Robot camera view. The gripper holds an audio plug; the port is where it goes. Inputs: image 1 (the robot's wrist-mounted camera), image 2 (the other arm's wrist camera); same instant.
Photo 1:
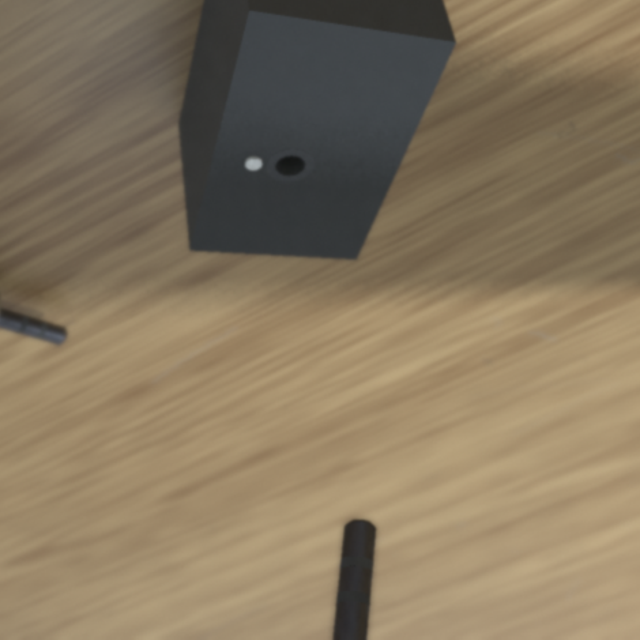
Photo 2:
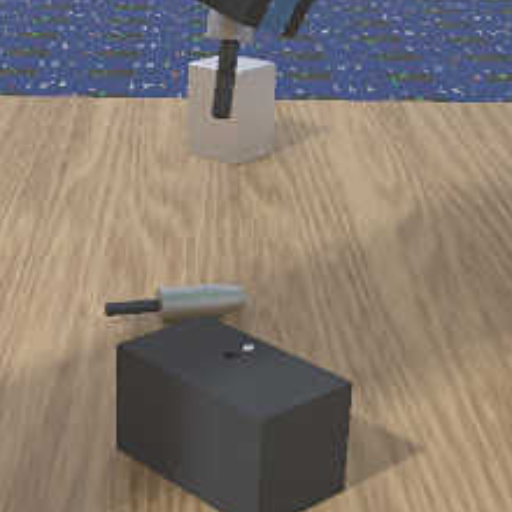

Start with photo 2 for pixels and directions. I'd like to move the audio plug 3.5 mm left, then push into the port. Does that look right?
No. That move goes the wrong way. Tilt the audio plug's back end 6° left and 13° toward the camera, pivoting on its tip. Move the audio plug 3.5 mm right. Then push it straight in.
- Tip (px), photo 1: (360, 522)
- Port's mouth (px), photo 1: (290, 165)
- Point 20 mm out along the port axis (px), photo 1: (311, 294)
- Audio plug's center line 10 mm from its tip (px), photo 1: (351, 619)
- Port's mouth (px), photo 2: (231, 355)
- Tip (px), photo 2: (220, 118)
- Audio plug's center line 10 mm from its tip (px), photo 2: (227, 62)
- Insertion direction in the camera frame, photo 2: [0.00, 0.92, 0.40]
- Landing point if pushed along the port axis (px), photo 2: (213, 354)
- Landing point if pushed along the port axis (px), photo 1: (302, 181)

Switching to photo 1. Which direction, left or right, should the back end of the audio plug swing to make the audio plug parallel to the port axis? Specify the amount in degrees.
14° right

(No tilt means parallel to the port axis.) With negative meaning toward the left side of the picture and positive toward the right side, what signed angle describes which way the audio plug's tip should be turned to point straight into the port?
-14°
